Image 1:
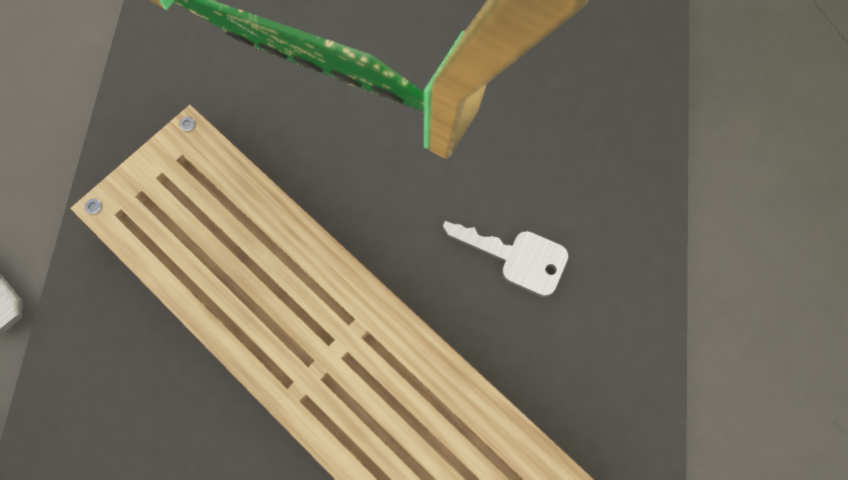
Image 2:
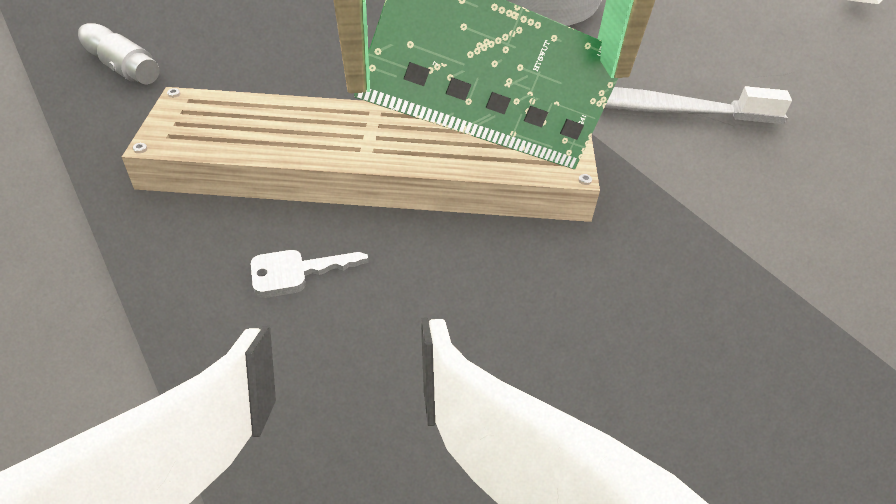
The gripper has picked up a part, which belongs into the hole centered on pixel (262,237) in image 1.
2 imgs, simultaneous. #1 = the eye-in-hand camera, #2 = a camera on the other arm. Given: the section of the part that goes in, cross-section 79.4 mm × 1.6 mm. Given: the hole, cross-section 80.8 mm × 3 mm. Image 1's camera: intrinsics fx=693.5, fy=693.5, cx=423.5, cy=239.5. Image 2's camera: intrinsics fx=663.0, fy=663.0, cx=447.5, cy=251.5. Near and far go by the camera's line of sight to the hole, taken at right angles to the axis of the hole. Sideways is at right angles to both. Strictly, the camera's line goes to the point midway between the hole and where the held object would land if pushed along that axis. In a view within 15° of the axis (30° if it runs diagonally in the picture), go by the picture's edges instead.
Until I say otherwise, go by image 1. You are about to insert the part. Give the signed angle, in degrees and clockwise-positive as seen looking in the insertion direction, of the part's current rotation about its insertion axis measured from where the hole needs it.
-13°

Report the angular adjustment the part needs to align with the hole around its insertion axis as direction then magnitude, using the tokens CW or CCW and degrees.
CW 13

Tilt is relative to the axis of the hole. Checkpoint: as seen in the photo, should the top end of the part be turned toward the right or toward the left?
right

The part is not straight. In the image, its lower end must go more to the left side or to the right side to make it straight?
left

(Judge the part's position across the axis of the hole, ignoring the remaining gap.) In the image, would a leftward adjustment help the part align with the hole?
Yes

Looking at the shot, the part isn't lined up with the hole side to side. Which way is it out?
Right

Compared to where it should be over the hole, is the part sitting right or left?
right

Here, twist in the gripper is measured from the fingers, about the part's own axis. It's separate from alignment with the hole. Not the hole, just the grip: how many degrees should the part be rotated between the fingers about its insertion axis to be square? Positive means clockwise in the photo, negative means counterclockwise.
4°

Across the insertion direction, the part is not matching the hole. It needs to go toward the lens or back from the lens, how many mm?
Toward the lens, 16.5 mm.

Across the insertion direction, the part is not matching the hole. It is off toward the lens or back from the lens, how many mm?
Back from the lens, 16.5 mm.

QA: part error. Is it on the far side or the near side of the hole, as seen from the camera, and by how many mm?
Far side, 16.5 mm
